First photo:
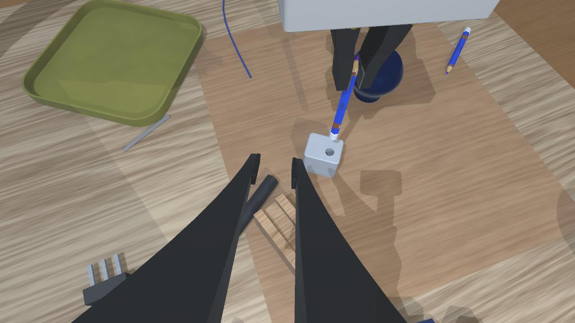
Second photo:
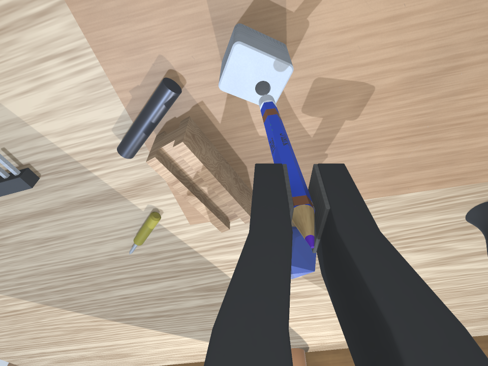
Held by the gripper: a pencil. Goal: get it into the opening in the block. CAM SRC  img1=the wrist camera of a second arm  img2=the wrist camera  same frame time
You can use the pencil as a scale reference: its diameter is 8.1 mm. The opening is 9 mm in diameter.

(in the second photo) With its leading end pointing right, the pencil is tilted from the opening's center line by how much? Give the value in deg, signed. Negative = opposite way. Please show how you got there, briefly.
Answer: Leading end at (266, 101)
50 mm back along its center line: (282, 152)
If it were straight, that would be at (273, 163)
The difference has a component of 9.6 px right
At about 2.66 px/mm, that's 9.6 / 2.66 = 3.6 mm
Its rear end leans asin(3.6 / 50) = 4° that way, so its leading end points left
So: -4

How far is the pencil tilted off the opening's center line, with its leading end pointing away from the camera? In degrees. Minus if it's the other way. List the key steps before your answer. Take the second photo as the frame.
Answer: If it were straight, the pencil would be seen about 28° from end-on
It's seen about 23° from end-on
Its rear end leans 28 - 23 = 5° towards the camera, so its leading end points away from the camera
So: 5

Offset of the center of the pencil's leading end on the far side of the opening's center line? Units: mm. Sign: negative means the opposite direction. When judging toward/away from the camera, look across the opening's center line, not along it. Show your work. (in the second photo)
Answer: The second photo: leading end at (266, 101), opening at (262, 88)
The first photo: leading end at (332, 137), opening at (329, 152)
Let g be the gap along the axis, d the offset away from the second photo's camera, and s the offset to the right in the second photo
s ≈ 1.1 mm
In the second photo it looks 6.6 mm out along the axis: 0.42 g + 0.91 d - 0.01 s = 6.6
In the first photo it looks 14.3 mm out along the axis: 0.49 g - 0.73 d + 0.48 s = 14.3
Solving: g = 23.1 mm, d = -3.4 mm
So: -3.4
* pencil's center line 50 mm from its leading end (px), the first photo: (344, 100)
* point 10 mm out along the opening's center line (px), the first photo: (331, 147)
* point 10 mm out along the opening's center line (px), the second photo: (263, 96)
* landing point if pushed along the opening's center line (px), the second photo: (264, 82)
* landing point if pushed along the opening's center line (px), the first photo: (329, 148)
